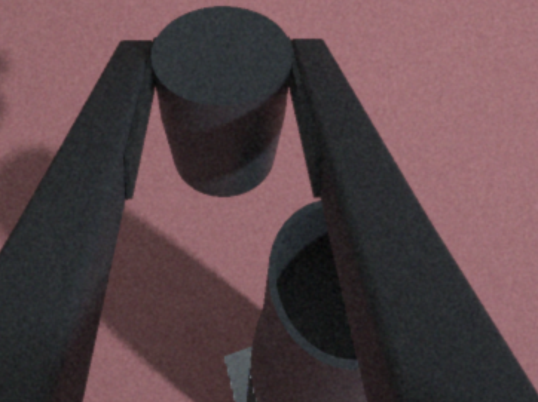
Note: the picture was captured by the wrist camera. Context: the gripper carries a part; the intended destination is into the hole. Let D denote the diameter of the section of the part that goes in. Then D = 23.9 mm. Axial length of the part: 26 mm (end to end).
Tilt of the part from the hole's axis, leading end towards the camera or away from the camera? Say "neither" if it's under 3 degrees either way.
towards
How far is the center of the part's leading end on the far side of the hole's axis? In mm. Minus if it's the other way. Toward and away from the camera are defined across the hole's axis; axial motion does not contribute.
16.1
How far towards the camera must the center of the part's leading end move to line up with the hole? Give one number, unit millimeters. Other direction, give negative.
16.1
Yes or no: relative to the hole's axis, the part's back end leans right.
no
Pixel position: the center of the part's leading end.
[224, 151]
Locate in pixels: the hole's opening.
[343, 276]
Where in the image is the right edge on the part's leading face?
[274, 159]
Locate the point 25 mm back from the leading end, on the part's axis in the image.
[221, 56]
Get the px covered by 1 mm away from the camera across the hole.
6.2
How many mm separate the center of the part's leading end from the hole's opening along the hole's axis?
4.1 mm
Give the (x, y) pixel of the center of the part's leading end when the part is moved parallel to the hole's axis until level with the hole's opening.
[224, 160]
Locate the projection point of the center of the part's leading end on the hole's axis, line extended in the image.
[346, 268]
